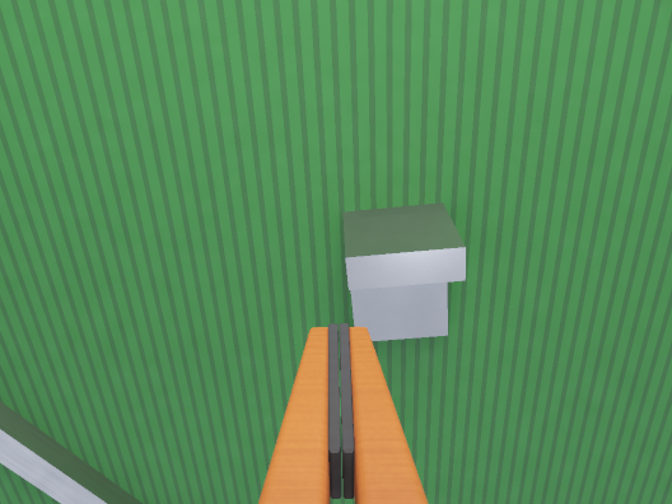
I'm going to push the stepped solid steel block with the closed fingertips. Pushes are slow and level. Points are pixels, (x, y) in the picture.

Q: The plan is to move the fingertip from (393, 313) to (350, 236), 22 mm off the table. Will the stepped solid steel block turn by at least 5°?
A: Yes
